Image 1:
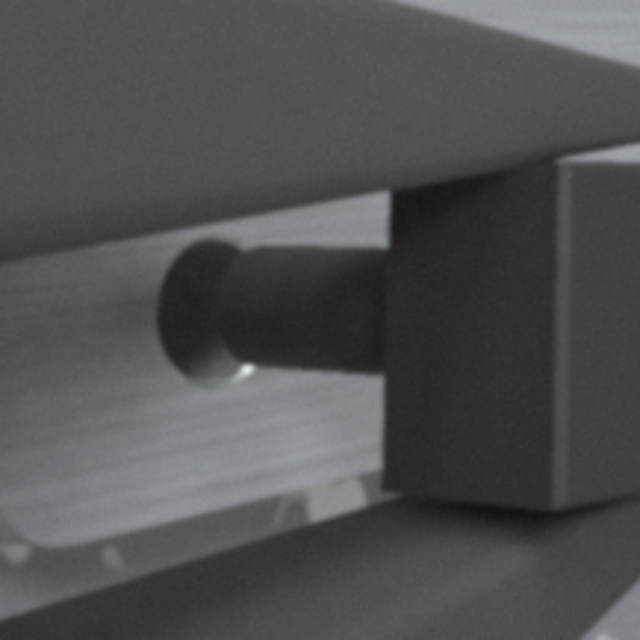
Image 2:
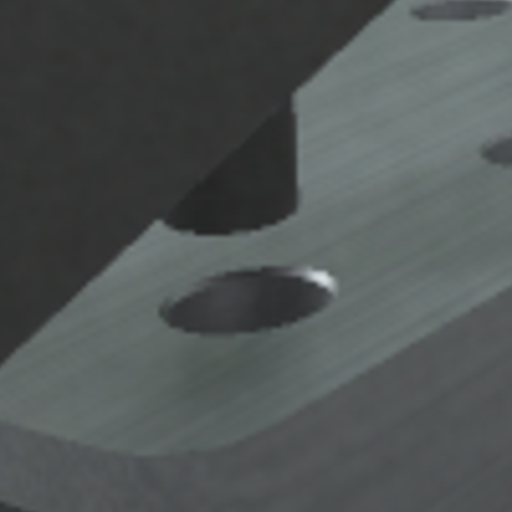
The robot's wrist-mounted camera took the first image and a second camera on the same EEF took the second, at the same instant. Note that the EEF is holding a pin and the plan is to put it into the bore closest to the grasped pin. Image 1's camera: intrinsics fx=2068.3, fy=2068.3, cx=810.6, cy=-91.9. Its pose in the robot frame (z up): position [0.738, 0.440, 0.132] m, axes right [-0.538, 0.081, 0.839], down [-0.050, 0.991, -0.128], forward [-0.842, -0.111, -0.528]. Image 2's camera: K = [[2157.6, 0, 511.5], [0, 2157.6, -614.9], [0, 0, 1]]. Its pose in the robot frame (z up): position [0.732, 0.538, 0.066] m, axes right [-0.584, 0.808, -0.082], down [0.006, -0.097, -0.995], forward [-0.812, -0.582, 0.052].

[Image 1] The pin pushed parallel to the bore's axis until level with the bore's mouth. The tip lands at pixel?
(208, 307)
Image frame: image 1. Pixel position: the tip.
(263, 305)
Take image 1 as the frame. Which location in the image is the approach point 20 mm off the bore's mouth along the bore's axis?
(436, 303)
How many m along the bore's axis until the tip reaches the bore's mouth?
0.0053 m
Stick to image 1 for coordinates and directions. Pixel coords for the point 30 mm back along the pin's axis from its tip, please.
(622, 322)
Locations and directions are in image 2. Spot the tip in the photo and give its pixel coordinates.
(229, 208)
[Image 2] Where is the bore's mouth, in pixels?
(248, 299)
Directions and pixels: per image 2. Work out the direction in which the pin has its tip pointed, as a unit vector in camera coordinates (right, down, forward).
[0.04, 1.00, -0.02]
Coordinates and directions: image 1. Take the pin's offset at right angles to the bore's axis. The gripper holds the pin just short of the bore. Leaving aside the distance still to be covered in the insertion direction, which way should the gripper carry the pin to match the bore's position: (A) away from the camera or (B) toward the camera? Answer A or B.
A
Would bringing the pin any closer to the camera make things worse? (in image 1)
Yes
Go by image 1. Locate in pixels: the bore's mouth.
(216, 311)
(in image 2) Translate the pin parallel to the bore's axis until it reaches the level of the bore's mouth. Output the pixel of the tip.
(235, 303)
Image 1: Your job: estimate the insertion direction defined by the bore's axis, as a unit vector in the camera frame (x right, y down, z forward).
[-0.84, 0.13, 0.53]
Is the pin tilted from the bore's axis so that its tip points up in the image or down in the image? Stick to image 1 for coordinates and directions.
up
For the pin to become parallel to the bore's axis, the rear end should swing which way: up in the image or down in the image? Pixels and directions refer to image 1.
up
